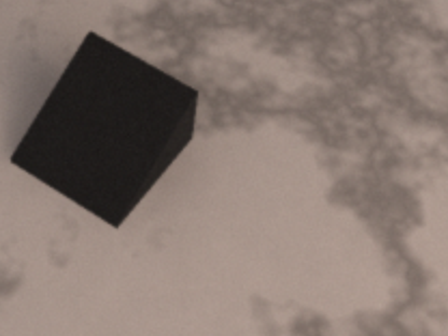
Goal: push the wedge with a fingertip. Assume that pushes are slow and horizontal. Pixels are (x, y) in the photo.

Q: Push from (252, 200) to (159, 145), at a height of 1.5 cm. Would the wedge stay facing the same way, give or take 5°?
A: Yes
